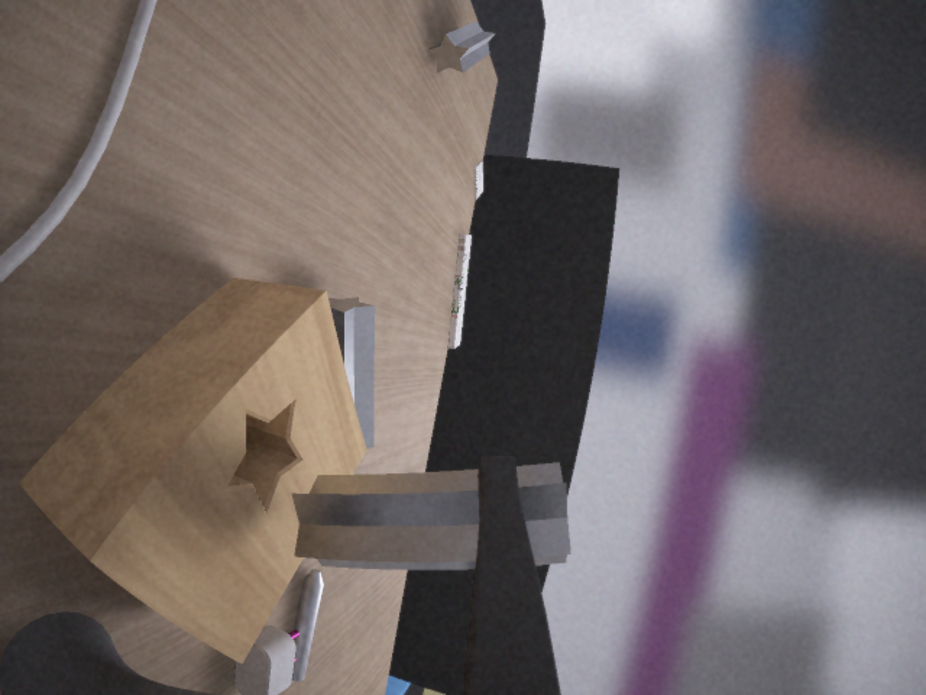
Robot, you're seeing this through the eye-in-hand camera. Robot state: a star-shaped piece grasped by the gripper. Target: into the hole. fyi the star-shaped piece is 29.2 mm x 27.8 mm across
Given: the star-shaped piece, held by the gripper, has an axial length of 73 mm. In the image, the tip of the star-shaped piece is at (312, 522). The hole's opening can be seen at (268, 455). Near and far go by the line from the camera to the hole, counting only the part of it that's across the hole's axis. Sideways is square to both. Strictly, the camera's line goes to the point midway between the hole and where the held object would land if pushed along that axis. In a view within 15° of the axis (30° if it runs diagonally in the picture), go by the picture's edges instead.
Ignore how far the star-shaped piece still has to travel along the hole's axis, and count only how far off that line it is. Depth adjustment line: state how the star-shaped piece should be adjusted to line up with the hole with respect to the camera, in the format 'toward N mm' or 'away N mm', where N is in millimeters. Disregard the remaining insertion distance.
toward 15.5 mm

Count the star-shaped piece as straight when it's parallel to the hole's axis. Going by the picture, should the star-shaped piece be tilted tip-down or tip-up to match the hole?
tip-up
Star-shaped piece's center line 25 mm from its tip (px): (391, 523)
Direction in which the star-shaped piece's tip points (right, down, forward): [-0.99, 0.10, 0.14]

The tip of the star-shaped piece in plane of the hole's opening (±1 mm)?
No
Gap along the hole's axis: 12.6 mm
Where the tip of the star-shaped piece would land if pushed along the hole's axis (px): (279, 508)
